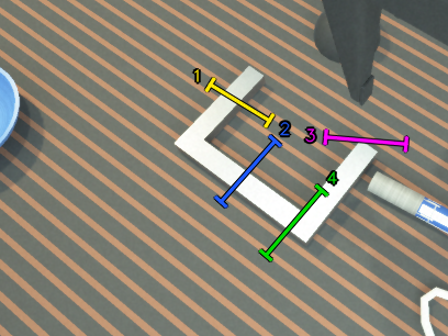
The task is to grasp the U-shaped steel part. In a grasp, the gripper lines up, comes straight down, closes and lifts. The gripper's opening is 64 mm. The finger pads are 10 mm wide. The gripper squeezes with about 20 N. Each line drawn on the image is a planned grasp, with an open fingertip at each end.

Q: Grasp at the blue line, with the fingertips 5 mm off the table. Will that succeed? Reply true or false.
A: true
